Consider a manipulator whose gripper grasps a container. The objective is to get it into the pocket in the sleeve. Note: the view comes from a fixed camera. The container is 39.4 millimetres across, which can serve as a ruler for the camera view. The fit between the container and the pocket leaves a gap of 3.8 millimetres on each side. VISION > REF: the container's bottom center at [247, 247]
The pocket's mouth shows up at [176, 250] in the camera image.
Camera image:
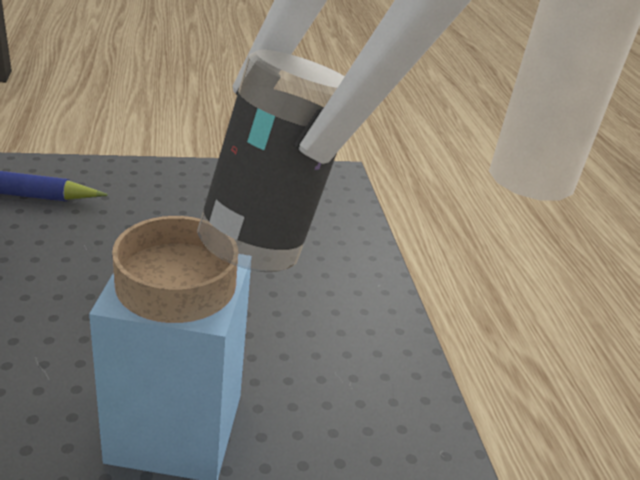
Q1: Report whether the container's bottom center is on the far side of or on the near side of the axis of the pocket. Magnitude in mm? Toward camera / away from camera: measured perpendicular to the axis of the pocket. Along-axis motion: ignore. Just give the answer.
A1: Near side, 20.9 mm
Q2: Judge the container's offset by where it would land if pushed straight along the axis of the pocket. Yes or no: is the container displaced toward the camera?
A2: Yes
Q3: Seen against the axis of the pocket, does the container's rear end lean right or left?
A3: Right
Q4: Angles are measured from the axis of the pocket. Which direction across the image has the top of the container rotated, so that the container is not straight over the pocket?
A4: Right
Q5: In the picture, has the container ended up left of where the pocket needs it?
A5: No
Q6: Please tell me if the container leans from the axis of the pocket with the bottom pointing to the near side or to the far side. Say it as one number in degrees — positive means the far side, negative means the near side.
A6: -9.2
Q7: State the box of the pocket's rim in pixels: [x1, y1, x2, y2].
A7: [117, 218, 233, 286]
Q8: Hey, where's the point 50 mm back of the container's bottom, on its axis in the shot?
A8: [287, 124]
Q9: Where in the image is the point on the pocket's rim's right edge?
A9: [233, 252]
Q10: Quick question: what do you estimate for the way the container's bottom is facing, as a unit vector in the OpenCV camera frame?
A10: [-0.32, 0.86, 0.39]
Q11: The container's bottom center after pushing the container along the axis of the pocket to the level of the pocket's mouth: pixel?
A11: [244, 284]
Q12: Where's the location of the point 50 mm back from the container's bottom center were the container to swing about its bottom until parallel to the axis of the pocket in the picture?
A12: [256, 127]
